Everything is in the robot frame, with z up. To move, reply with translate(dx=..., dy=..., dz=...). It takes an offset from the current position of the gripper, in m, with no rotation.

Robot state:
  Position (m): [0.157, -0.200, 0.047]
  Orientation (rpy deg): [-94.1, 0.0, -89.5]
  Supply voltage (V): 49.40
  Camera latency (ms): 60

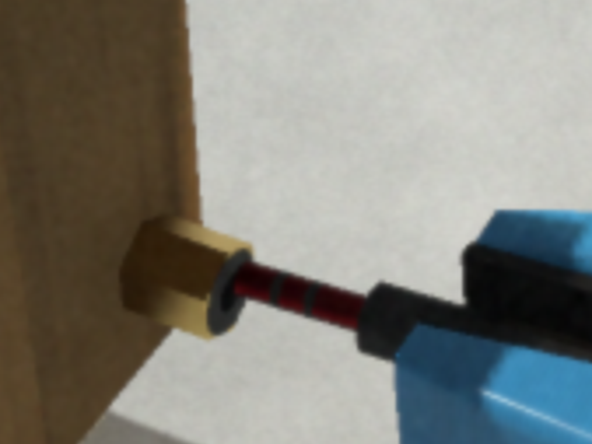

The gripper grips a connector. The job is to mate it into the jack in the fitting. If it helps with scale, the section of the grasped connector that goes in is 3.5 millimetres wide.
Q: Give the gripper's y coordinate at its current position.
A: -0.200 m
